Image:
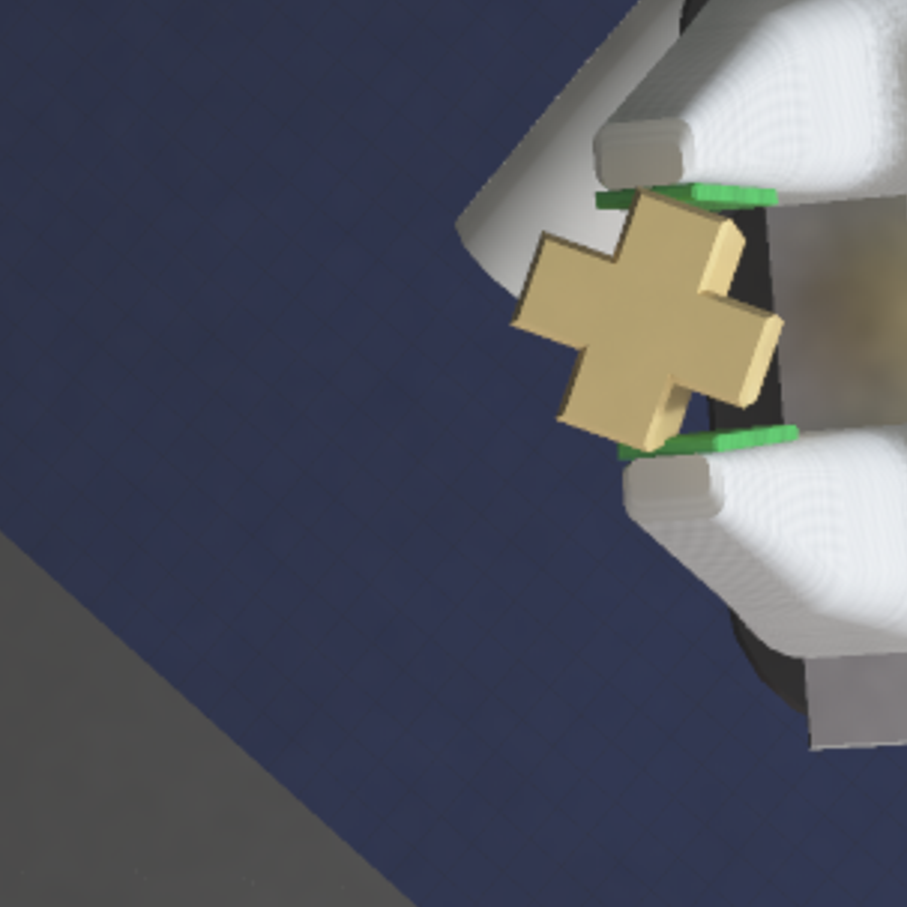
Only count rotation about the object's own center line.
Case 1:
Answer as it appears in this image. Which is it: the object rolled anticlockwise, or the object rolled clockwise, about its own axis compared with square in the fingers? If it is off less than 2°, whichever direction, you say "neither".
Clockwise
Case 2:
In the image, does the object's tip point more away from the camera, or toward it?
Toward
